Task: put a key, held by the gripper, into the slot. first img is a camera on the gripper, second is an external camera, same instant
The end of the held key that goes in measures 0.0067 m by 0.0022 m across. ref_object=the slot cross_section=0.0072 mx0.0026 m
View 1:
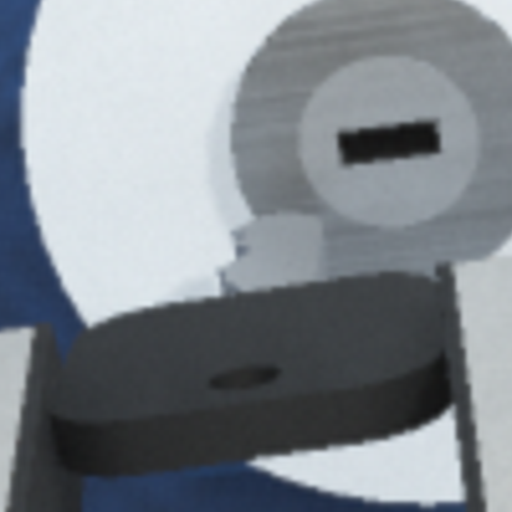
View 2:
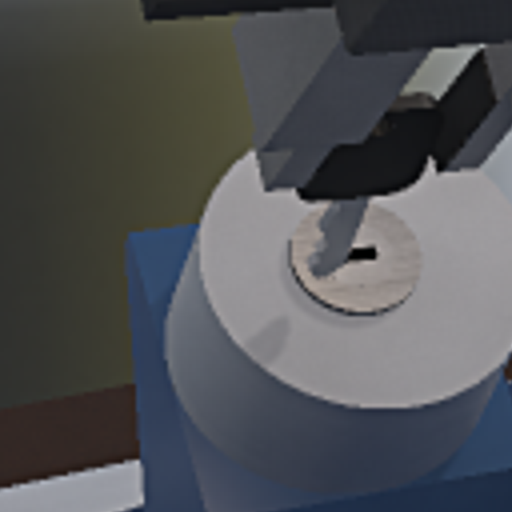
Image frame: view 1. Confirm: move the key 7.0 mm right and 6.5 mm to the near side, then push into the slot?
Not yet. Swing the key's tail end 6.6° to the far side, pivoting on its tip. Then make that move, and push it straight in.
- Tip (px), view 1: x=276, y=229
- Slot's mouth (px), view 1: x=389, y=142
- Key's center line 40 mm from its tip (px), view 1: x=248, y=411
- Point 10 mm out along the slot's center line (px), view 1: x=385, y=190
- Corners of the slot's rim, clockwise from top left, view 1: x=336, y=131, x=436, y=118, x=442, y=153, x=341, y=166
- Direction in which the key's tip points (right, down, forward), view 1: [0.10, -0.27, 0.96]
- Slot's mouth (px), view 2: x=357, y=255
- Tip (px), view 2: x=319, y=273
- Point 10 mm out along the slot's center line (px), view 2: x=370, y=222
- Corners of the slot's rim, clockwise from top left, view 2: x=334, y=251, x=375, y=245, x=379, y=258, x=338, y=264
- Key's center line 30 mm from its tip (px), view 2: x=364, y=157
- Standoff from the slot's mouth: 3.0 mm
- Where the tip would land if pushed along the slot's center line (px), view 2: x=315, y=283
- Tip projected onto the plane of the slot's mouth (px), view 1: x=279, y=214
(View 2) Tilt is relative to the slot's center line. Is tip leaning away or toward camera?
toward
